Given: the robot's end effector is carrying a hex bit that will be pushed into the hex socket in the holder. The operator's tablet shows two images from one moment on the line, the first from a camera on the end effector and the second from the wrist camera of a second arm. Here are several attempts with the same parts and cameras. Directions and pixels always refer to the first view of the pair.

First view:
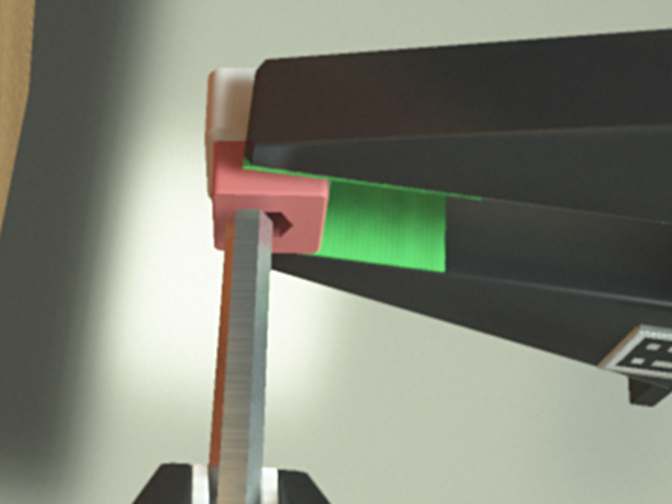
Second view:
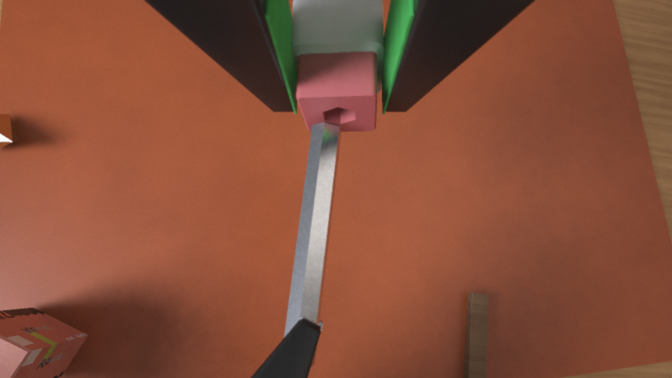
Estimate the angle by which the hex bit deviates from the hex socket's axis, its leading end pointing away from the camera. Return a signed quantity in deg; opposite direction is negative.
+6.1
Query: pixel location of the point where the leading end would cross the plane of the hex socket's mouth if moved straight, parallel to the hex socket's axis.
(249, 213)
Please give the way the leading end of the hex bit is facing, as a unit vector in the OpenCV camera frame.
[0.05, -0.87, 0.49]

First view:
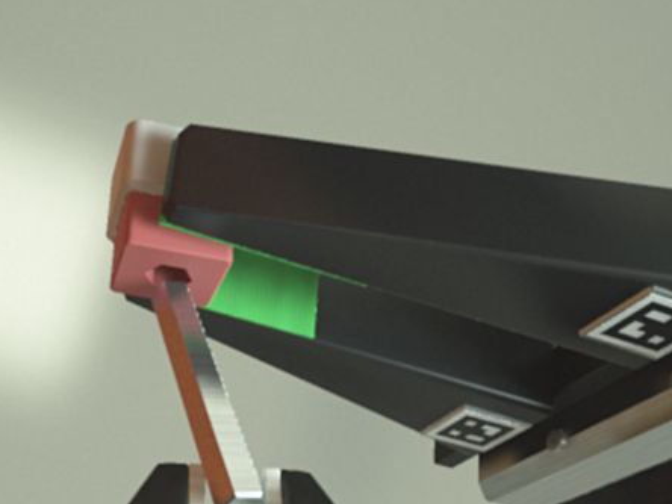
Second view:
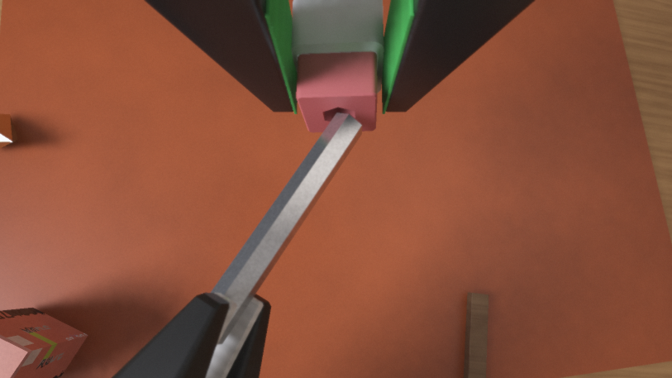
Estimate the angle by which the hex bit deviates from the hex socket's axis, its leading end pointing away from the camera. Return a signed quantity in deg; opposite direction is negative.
+29.2
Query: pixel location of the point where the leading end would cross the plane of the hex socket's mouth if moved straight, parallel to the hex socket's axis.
(171, 285)
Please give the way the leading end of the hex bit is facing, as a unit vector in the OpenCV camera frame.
[-0.22, -0.61, 0.76]

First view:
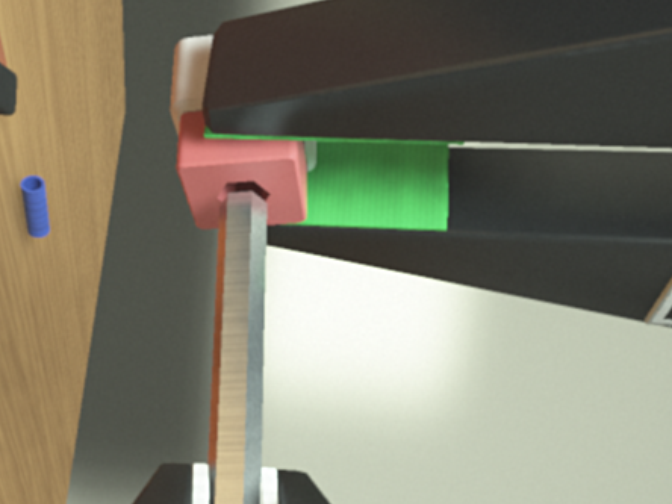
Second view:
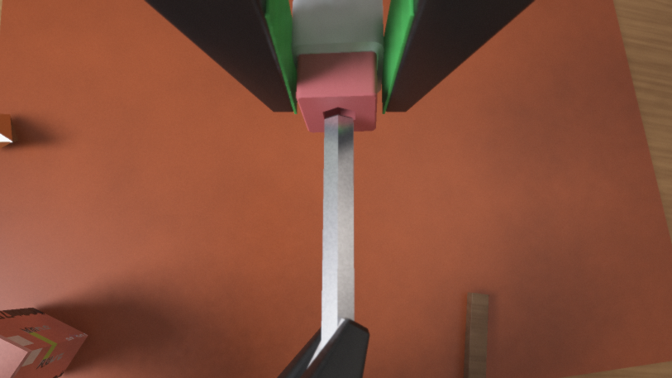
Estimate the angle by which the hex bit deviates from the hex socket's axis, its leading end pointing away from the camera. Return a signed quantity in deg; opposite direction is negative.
-0.1
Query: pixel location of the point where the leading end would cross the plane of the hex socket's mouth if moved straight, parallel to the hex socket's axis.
(243, 196)
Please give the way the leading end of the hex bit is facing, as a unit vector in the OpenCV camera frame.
[0.03, -0.92, 0.40]

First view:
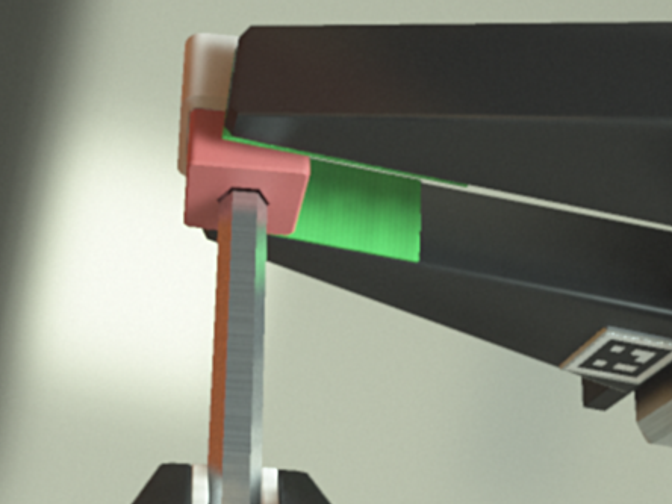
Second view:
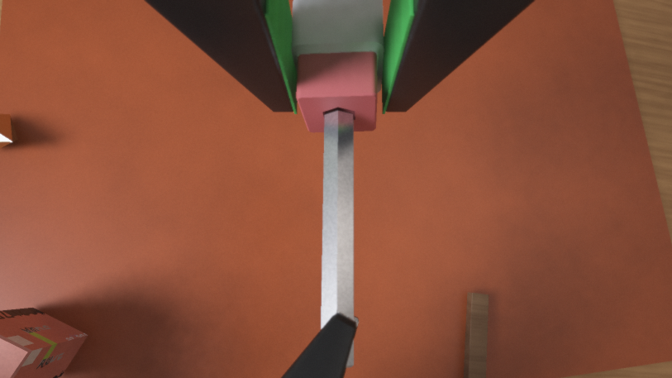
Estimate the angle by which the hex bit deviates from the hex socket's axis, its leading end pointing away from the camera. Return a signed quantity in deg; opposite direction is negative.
0.0
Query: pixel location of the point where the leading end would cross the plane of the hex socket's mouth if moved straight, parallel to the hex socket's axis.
(243, 201)
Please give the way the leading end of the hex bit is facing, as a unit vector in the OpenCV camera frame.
[0.03, -0.92, 0.40]

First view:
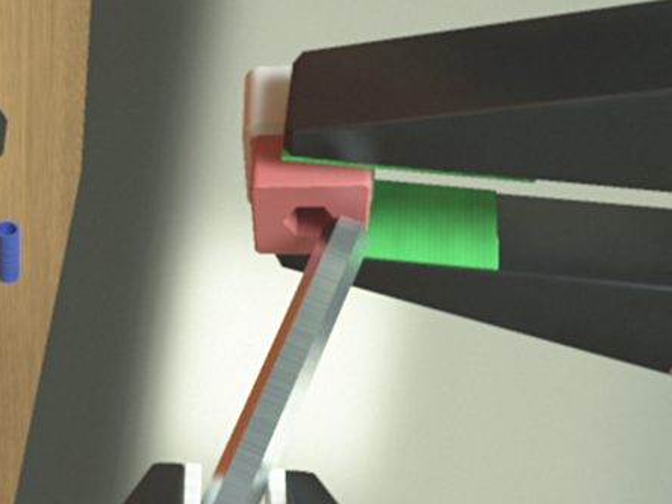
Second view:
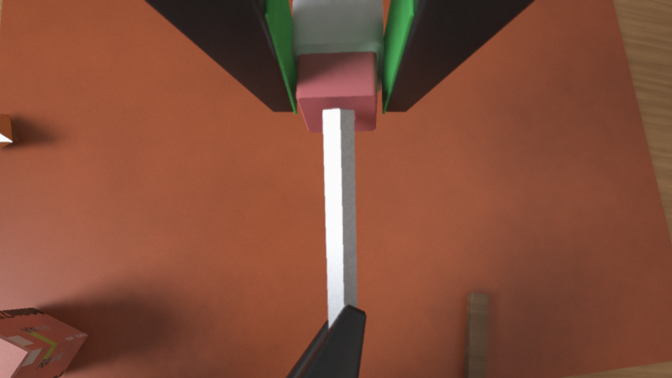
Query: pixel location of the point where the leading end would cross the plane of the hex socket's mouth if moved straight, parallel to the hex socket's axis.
(348, 221)
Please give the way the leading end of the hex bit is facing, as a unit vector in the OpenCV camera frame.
[0.38, -0.83, 0.42]

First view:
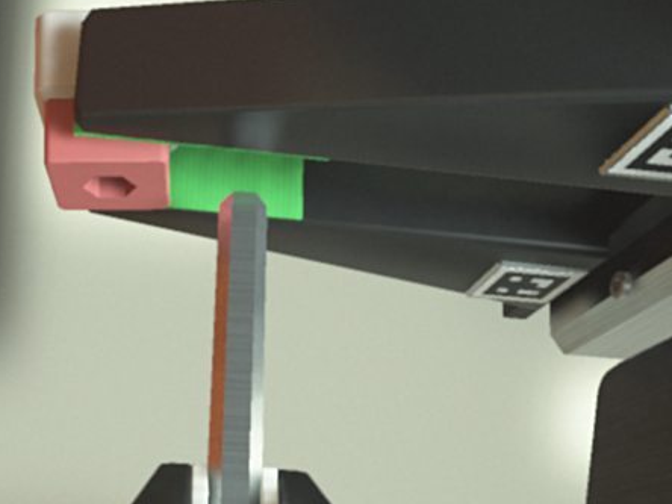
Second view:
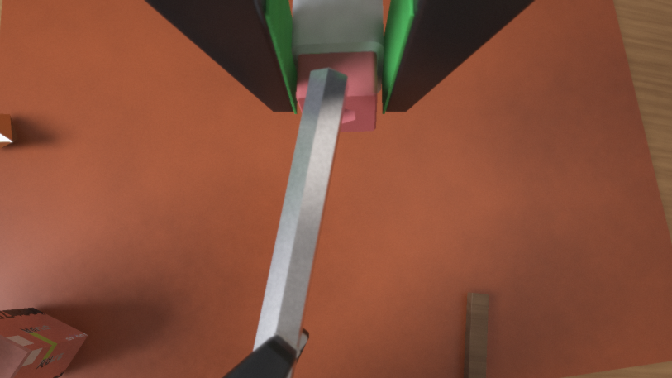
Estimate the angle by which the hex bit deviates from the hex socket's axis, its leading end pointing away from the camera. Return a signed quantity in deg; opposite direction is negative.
+10.4
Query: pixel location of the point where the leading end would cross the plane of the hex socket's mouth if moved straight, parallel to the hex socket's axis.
(242, 185)
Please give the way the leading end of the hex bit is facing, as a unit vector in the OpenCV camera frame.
[0.03, -0.92, 0.40]
